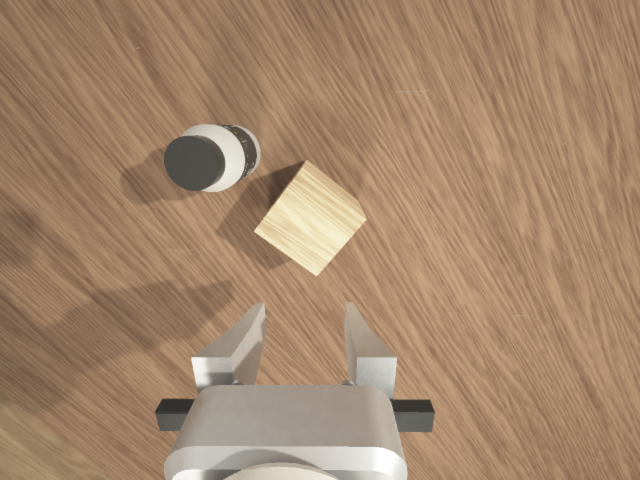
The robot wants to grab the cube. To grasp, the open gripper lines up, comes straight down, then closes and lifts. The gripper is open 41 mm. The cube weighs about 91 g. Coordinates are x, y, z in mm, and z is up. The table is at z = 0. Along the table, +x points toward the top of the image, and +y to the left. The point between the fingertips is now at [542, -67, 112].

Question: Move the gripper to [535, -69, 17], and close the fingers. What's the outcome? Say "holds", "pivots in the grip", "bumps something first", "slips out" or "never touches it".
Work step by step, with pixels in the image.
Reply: Open fingertips: [289, 256] and [340, 256]
Their height above the table: 17 mm
Way in: clear.
The fingers overlap it by 36 mm from their tips.
They meet a corner or a slope.
That's too steep for friction to hold.
Answer: slips out

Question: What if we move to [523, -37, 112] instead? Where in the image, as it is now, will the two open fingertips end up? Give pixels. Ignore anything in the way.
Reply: [213, 345] and [289, 345]

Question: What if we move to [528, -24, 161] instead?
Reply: [134, 419] and [240, 420]

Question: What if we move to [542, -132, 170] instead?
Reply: [428, 414] and [550, 415]

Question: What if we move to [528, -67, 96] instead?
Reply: [273, 320] and [343, 320]

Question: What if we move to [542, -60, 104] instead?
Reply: [256, 306] and [331, 306]

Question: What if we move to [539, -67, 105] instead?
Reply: [268, 313] and [343, 313]

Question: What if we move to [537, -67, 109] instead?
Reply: [267, 320] and [344, 320]

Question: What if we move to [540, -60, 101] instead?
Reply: [256, 307] and [330, 307]
